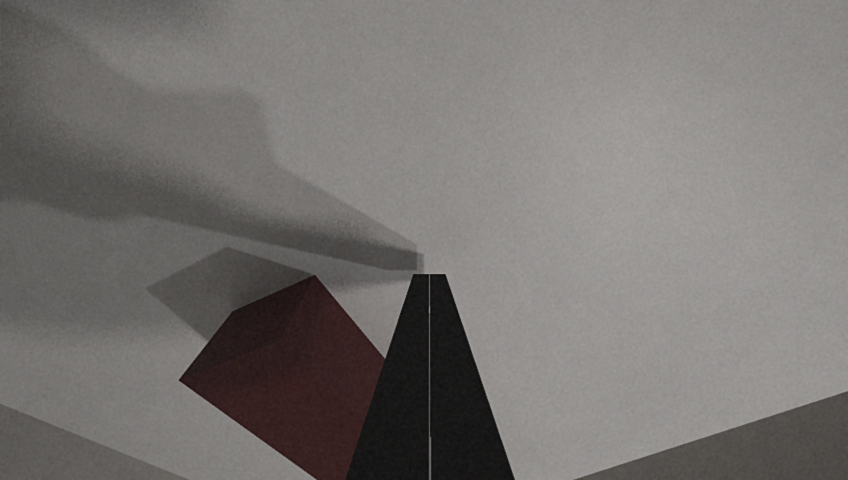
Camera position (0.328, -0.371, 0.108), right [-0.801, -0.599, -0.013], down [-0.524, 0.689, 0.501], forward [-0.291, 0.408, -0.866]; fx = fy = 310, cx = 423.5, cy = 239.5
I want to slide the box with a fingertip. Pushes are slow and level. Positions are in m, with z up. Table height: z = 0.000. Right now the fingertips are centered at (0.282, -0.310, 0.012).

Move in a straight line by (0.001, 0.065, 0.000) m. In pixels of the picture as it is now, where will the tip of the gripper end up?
(345, 370)

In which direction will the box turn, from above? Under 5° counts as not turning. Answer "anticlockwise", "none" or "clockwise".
none
